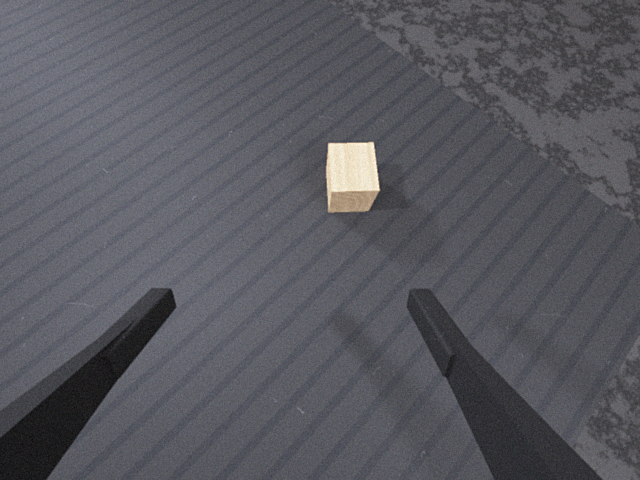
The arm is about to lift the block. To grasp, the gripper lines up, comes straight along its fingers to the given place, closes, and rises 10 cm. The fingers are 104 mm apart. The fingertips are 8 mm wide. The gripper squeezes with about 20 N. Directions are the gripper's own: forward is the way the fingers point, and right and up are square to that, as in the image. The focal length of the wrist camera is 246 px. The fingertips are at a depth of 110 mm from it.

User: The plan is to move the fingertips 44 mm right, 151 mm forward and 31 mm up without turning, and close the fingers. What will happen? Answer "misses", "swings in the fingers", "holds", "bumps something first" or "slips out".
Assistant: holds

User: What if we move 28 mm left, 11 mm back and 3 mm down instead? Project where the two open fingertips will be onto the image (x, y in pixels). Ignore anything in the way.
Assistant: (93, 320) and (348, 320)

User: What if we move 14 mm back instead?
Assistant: (155, 320) and (419, 319)

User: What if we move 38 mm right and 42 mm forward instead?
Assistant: (275, 255) and (445, 256)
